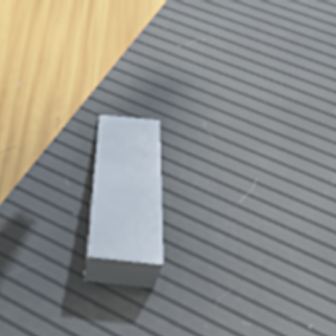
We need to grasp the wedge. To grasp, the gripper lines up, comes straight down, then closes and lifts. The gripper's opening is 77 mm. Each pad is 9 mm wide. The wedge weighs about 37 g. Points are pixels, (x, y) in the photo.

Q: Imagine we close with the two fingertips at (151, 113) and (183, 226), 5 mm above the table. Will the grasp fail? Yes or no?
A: Yes
